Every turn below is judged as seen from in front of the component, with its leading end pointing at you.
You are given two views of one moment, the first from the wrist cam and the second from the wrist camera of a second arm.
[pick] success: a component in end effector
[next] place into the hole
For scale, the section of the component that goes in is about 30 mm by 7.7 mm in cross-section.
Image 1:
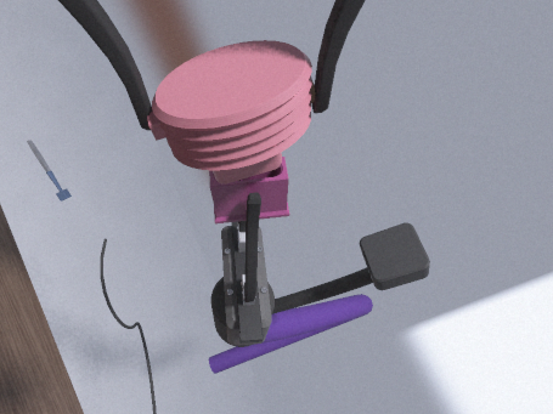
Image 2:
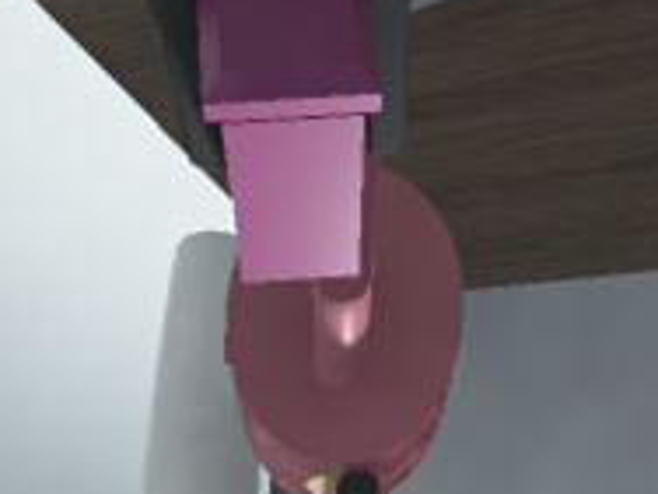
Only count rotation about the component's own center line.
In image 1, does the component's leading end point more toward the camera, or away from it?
away

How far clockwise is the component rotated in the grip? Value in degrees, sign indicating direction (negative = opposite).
9.0
